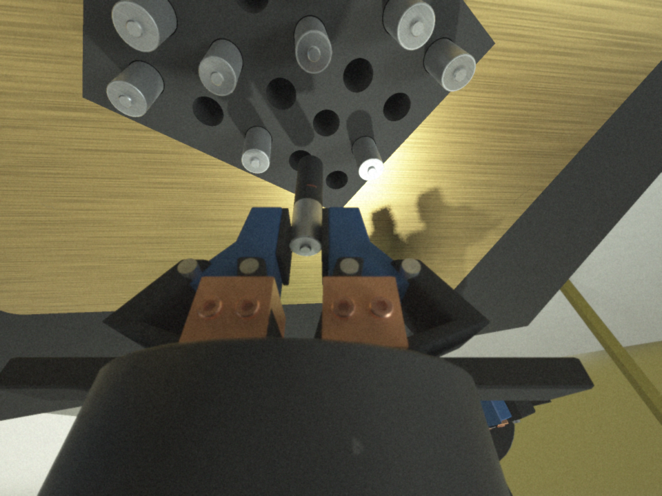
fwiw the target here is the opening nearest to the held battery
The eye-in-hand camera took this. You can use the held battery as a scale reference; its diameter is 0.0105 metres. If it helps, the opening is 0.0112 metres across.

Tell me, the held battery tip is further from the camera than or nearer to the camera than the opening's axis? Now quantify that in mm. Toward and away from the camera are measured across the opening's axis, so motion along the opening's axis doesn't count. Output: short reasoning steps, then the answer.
Tip at (310, 165), opening at (301, 161)
Gap along the axis ≈ 11.3 mm
Pushed straight in, it lands at (309, 151)
Its miss has a component of 9.4 px nearer to the camera
Scale that way ≈ 1.98 px/mm
Offset = 9.4 / 1.98 = 4.7 mm
Answer: nearer, 4.7 mm
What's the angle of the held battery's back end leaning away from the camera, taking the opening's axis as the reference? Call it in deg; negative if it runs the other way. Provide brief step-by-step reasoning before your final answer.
If it were straight, the held battery would be seen about 33° from end-on
It's seen about 34° from end-on
Its back end leans 34 - 33 = 1° further from the camera, so its tip points nearer to the camera
Answer: +1
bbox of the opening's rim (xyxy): [288, 150, 313, 171]
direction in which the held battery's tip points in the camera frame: [0.00, -0.78, 0.63]
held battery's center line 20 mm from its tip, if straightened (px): (313, 196)
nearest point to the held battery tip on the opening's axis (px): (301, 175)
